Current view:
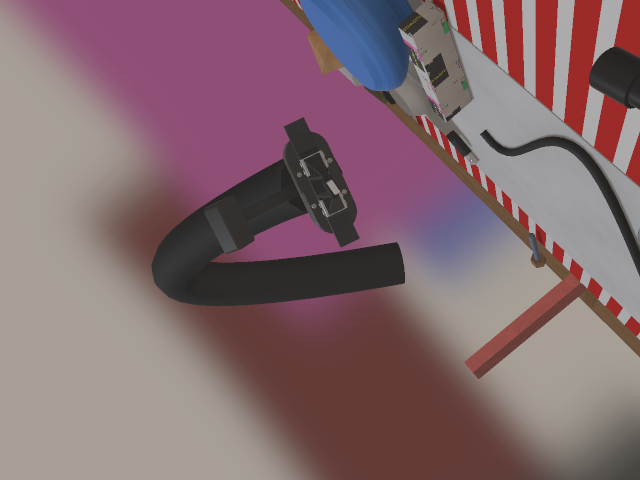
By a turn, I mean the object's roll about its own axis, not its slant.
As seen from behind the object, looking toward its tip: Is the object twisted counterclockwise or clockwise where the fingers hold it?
clockwise
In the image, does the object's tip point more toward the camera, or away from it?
toward
